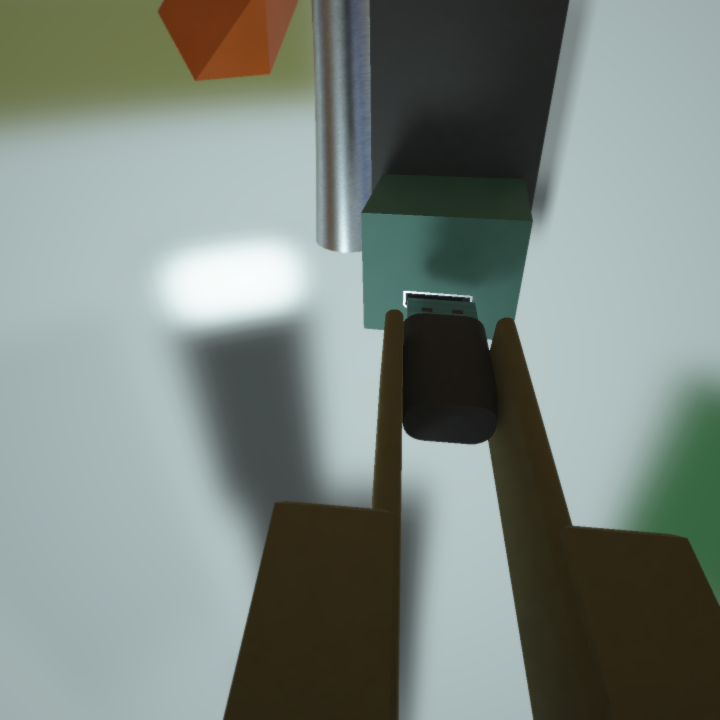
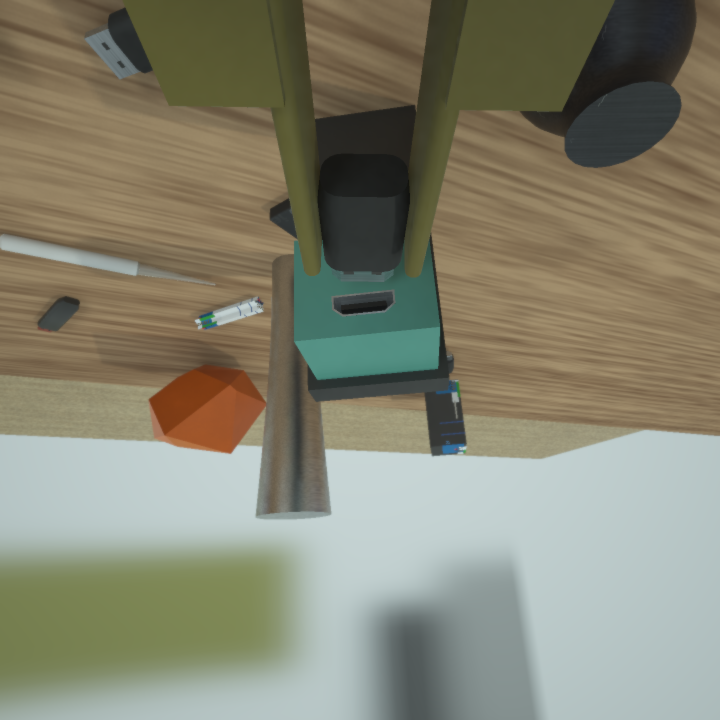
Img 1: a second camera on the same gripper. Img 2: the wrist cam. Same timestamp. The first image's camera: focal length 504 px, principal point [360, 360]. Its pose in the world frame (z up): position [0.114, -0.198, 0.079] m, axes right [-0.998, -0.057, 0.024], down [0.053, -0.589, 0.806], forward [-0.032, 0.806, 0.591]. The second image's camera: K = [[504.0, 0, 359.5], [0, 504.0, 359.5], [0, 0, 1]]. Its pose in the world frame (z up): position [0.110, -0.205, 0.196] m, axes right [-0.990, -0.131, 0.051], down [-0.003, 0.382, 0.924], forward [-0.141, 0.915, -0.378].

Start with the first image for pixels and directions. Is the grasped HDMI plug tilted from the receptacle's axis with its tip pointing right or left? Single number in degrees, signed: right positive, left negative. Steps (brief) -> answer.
Tip at [439, 308]
30 mm back along its center line: [448, 409]
If it were straight, that would be at [426, 400]
The difference has a component of 23.5 px right
At about 6.15 px/mm, that's 23.5 / 6.15 = 3.8 mm
Its tail end leans asin(3.8 / 30) = 7° that way, so its tip points left
Answer: -7

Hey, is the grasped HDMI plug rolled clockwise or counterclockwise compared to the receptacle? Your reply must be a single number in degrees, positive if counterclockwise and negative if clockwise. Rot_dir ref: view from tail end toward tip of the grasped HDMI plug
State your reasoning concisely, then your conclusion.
Across its tip, its midline runs from [406, 306] to [472, 310]
Matched to the receptacle, that would run from [406, 307] to [473, 308]
So it's rolled about 4° clockwise
Answer: -4

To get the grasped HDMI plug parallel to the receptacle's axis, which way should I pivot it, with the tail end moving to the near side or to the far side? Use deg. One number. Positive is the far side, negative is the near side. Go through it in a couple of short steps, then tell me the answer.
Tip at [439, 308]
30 mm back along its center line: [448, 409]
If it were straight, that would be at [426, 400]
The difference has a component of 6.3 px to the far side
At about 4.59 px/mm, that's 6.3 / 4.59 = 1.4 mm
Its tail end leans asin(1.4 / 30) = 3° that way, so its tip points to the near side
Answer: -3

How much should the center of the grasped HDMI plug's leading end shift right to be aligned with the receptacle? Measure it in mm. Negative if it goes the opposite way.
-0.7

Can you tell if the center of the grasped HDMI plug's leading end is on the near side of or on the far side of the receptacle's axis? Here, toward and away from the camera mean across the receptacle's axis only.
Near side

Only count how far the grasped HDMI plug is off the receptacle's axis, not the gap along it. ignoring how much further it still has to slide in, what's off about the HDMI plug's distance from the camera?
it's too close
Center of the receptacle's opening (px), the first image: [436, 304]
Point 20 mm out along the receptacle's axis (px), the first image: [428, 355]
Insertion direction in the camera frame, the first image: [0.20, -0.58, 0.79]
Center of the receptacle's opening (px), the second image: [363, 303]
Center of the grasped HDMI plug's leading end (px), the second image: [362, 273]
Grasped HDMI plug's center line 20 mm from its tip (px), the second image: [363, 222]
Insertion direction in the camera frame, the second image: [0.12, 0.37, 0.92]
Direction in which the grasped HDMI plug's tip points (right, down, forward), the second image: [0.00, 0.33, 0.94]
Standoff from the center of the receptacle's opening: 7.7 mm
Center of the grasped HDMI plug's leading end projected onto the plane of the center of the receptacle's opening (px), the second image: [366, 290]
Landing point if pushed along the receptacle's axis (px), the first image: [442, 290]

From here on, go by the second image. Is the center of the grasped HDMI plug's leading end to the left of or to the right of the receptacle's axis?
Right

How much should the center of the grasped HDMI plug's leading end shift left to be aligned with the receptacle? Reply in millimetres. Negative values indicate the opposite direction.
1.5
